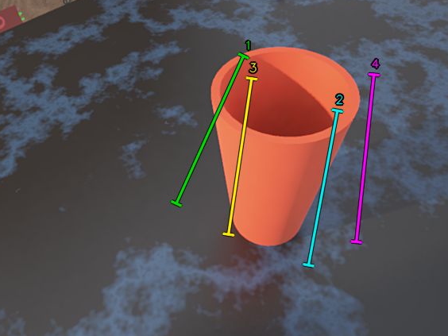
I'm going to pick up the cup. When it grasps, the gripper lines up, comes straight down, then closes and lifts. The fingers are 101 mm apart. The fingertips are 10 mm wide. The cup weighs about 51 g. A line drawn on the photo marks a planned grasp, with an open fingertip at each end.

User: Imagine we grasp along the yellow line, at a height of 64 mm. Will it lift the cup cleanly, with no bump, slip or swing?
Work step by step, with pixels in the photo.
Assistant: Open fingertips: (228, 234) and (251, 78)
Way in: clear.
The fingers overlap it by 33 mm from their tips.
Width at the pads: 54 mm
Once gripped, the pads press on it about 10° from head-on.
Weight: about 51 g
Center of mass: (273, 166), 17 mm horizontally from the middle of where it's gripped
The pads can hold that.
Answer: Yes
